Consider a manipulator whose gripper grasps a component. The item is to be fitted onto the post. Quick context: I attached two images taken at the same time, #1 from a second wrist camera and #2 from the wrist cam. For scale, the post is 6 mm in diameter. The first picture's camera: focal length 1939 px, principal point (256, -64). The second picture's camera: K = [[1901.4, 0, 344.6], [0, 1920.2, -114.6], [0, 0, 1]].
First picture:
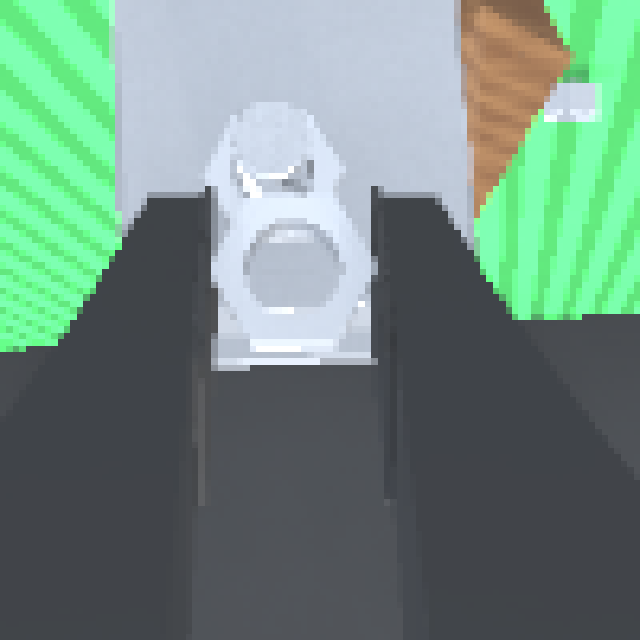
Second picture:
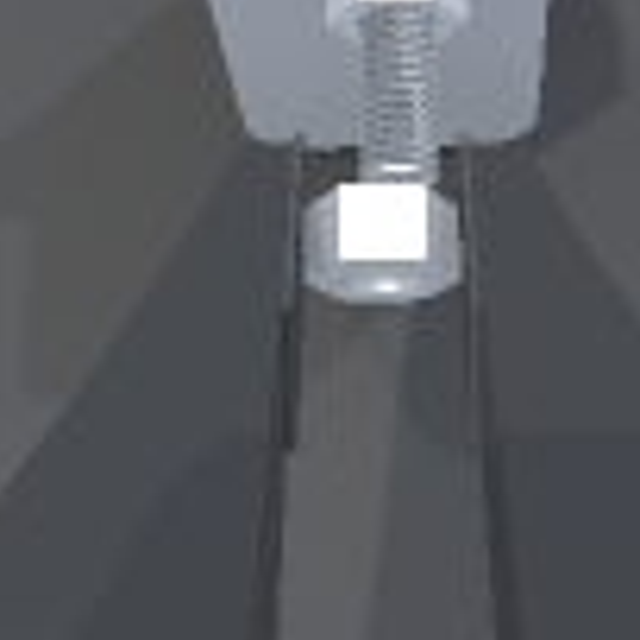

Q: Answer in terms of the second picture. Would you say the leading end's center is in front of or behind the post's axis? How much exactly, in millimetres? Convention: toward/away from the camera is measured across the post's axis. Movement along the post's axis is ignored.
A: 11 mm in front
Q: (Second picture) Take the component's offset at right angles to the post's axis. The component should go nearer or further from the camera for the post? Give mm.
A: Further, 11 mm.
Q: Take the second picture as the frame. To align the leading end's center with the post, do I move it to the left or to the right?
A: right
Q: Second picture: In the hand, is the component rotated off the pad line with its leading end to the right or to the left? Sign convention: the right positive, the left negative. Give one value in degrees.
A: 0
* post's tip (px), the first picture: (271, 137)
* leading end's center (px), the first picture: (292, 278)
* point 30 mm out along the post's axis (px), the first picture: (265, 30)
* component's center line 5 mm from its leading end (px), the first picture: (292, 268)
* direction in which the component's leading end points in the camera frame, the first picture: [0.02, 0.30, 0.95]
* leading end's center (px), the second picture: (380, 206)
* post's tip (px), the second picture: (399, 181)
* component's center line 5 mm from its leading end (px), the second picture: (381, 278)
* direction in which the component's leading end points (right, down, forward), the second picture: [0.00, -0.88, 0.47]
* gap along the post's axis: 5 mm
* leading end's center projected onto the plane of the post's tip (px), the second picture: (380, 130)
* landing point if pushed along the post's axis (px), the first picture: (292, 289)
